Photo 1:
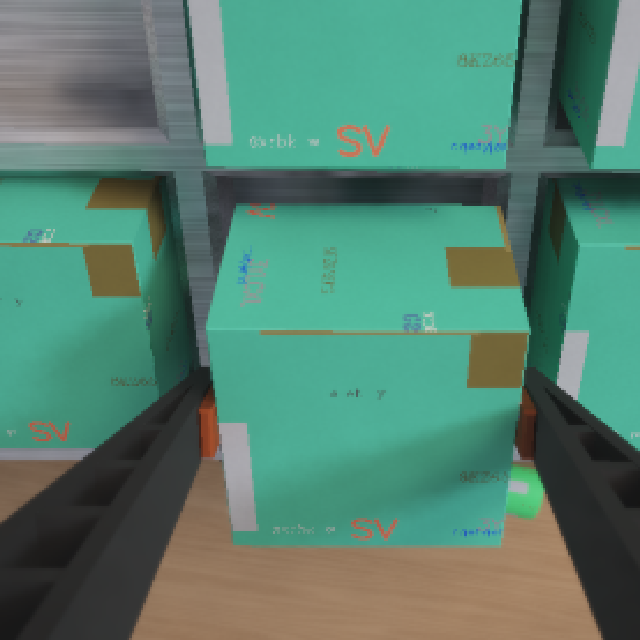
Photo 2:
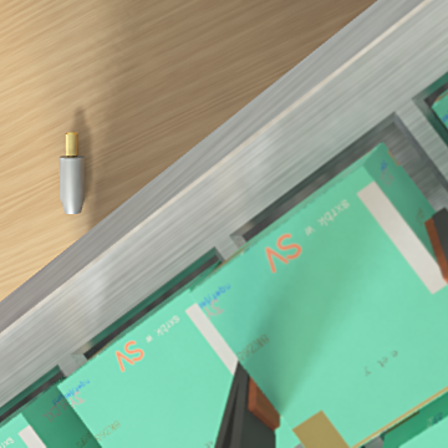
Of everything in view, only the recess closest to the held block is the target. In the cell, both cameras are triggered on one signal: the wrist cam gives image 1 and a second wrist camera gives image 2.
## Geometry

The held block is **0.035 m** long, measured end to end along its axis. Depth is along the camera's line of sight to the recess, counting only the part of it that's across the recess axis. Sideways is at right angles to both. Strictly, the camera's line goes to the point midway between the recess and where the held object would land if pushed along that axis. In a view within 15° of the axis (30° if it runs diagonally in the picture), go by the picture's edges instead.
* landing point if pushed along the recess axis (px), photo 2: (367, 265)
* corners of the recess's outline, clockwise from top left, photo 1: (214, 181), (499, 182), (477, 399), (238, 398)
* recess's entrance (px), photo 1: (357, 300)
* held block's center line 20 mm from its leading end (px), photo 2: (352, 297)
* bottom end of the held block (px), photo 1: (368, 312)
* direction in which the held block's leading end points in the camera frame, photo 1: [0.00, -0.60, 0.80]
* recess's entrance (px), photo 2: (373, 261)
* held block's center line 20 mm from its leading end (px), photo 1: (367, 384)
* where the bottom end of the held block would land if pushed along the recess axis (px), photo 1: (368, 300)
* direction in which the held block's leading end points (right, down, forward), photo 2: [0.20, -0.13, 0.97]
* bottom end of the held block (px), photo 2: (365, 270)

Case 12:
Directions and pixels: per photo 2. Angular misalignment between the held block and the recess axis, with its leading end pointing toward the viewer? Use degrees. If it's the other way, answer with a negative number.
0
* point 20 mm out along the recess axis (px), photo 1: (356, 369)
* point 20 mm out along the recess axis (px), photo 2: (362, 286)

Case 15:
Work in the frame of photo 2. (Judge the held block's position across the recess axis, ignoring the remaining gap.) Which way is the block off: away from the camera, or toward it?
away
